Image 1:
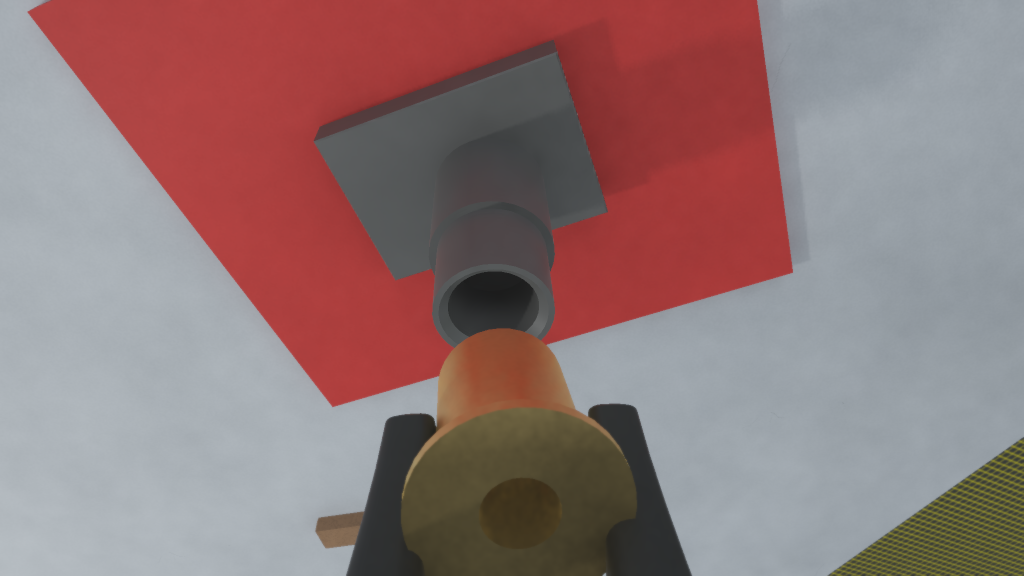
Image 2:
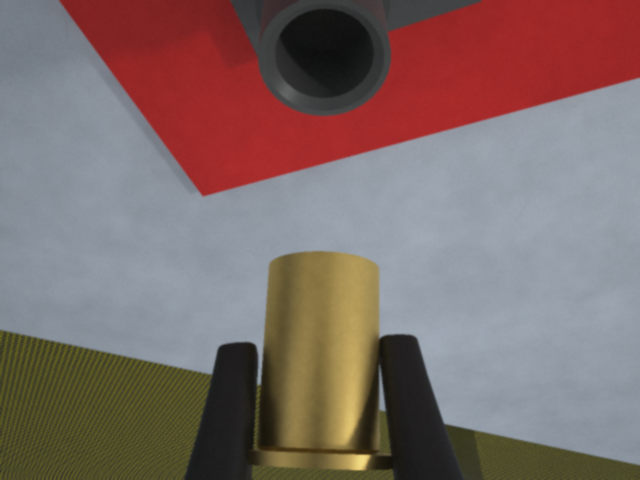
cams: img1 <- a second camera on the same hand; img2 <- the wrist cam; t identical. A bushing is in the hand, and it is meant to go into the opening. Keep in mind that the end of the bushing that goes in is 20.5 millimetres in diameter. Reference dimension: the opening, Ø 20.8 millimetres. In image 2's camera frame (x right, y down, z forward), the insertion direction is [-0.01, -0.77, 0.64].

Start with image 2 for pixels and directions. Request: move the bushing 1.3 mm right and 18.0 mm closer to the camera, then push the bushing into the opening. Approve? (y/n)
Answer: No. Tilt the bushing's rear end 3 degrees right and 20 degrees closer to the camera, pivoting on its leading end. Then make that move, and slide it straight in.

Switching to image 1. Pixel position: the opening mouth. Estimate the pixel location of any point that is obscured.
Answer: (493, 313)

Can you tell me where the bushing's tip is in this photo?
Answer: (500, 387)

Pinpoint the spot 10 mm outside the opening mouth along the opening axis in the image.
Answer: (494, 343)

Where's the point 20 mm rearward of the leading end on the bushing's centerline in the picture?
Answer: (510, 452)

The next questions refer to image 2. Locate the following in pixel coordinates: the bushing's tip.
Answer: (323, 269)

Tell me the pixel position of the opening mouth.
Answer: (324, 61)

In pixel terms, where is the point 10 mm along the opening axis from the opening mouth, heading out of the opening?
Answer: (325, 90)

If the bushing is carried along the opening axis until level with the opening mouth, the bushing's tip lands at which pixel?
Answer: (320, 130)

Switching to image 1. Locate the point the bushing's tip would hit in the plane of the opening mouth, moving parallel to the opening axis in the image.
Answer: (495, 247)
